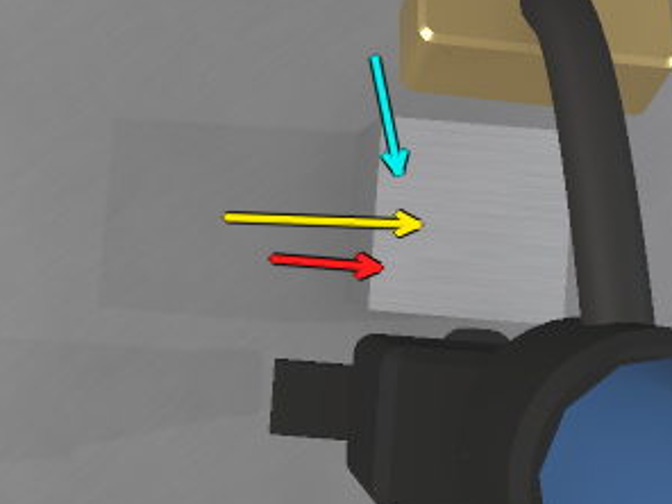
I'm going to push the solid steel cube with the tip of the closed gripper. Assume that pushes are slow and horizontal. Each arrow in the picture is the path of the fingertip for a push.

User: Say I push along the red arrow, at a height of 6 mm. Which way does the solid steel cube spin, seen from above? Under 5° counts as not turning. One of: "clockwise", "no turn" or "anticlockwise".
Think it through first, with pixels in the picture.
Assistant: The push goes from (273, 258) to (377, 267).
In the picture, it goes mostly right.
The center of mass is at (452, 222). Projected to the push's height, it's at (438, 223).
The push's line passes below the center of mass.
Pushing right, below the center of mass, turns it counterclockwise.
Answer: anticlockwise
